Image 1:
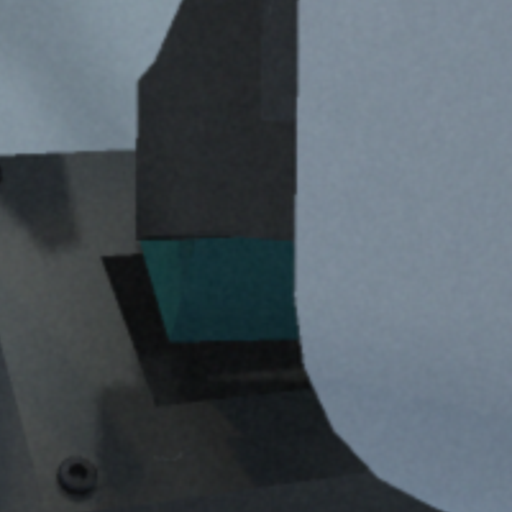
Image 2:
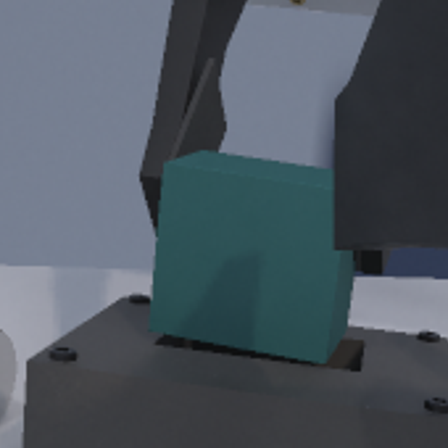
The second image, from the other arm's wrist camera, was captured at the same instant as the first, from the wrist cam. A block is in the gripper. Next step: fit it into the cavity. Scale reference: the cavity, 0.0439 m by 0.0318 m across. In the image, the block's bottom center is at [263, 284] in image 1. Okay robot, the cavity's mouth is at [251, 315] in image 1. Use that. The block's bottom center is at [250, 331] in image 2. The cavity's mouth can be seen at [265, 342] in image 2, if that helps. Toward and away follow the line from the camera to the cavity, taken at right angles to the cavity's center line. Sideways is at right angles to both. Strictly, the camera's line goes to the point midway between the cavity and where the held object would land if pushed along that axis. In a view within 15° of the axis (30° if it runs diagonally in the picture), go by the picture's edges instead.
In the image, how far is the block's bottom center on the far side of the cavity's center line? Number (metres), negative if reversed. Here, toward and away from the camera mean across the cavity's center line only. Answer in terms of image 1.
0.0050
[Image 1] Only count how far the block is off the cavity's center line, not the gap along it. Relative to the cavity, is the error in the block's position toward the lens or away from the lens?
Away from the lens
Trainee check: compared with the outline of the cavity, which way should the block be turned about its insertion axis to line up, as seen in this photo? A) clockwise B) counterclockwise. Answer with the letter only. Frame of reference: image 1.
B
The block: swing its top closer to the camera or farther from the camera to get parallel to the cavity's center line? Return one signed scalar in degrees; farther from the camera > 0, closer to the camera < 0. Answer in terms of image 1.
-3
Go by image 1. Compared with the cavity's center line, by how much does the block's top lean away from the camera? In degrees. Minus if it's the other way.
3
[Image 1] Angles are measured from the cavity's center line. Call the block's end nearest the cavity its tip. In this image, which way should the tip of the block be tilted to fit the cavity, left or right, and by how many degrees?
Left, 4 degrees
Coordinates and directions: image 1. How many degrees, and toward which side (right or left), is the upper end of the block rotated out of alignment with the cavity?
4° to the left
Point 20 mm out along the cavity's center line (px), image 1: [287, 229]
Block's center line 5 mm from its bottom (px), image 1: [270, 261]
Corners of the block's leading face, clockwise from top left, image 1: [137, 234], [345, 234], [398, 337], [169, 342]
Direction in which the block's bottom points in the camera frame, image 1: [-0.12, 0.74, 0.66]
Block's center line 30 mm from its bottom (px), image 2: [266, 196]
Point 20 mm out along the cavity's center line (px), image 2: [274, 254]
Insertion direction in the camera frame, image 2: [-0.11, 0.98, 0.17]
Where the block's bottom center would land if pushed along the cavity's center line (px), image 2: [249, 344]
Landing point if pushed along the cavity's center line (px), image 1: [258, 296]
